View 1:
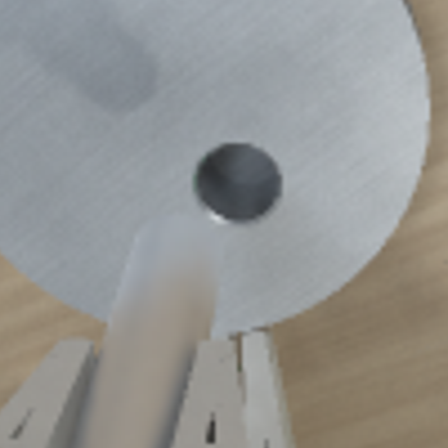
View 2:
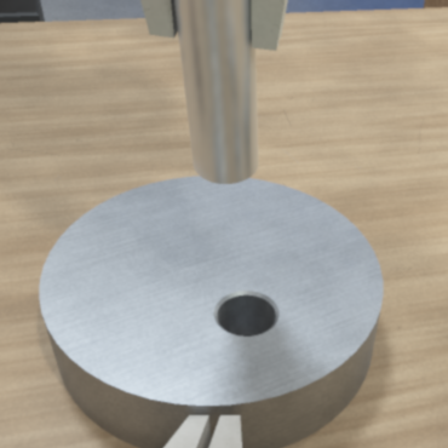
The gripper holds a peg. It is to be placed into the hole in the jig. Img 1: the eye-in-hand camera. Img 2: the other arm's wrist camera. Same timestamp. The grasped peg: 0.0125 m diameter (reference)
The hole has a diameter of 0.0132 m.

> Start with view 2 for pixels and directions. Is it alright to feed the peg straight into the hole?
No. Tilt the peg's tail end 6° farther from the camera, pivoting on its tip. Shift the peg 4 mm right and 5 mm closer to the camera. Then slide it straight in.
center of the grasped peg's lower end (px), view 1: (178, 254)
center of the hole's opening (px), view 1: (237, 185)
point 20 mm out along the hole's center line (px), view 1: (225, 235)
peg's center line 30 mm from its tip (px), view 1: (144, 388)
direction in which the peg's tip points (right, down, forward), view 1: [0.01, -0.49, 0.87]
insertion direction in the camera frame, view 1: [0.00, -0.39, 0.92]
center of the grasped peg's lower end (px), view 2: (226, 162)
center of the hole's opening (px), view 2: (246, 312)
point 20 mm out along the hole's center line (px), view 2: (246, 243)
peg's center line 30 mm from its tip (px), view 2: (215, 11)
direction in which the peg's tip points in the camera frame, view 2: [-0.07, 0.59, 0.80]
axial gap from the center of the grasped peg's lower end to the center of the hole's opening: 36 mm
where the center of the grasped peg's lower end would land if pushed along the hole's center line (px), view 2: (229, 297)
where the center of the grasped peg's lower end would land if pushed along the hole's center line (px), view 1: (208, 161)
